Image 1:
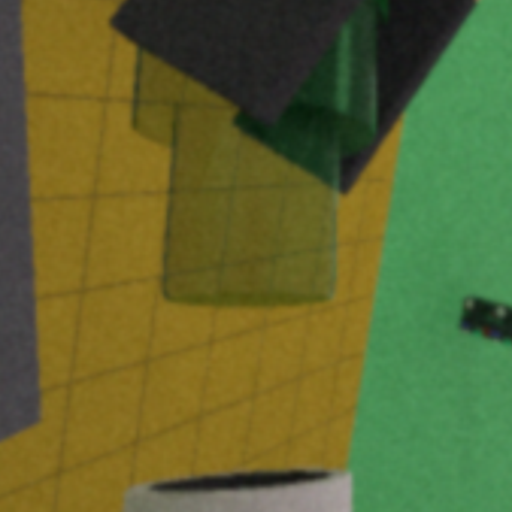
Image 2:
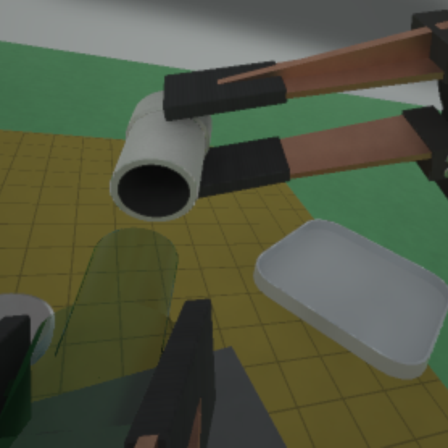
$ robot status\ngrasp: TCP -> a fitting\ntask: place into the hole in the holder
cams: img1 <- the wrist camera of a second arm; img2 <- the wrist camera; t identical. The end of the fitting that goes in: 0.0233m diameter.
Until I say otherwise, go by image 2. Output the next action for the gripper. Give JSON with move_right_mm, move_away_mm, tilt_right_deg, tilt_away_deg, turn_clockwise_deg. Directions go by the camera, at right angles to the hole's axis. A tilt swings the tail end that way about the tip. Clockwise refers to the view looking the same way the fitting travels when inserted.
{"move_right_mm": 0.0, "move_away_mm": 0.0, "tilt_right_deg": 0, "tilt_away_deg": 0, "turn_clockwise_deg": 0}
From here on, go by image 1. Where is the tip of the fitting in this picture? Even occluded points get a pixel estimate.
(250, 300)
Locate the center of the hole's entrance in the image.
(243, 480)
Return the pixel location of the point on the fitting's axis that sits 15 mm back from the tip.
(255, 197)
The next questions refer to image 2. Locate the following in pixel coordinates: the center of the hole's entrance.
(154, 191)
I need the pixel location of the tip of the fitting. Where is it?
(137, 255)
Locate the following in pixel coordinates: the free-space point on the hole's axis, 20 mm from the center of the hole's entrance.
(140, 242)
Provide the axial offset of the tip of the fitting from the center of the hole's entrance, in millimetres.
24.4
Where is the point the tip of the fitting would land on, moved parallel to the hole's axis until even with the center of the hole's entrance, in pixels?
(154, 191)
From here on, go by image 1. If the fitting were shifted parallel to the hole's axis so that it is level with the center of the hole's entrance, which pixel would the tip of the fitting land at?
(243, 480)
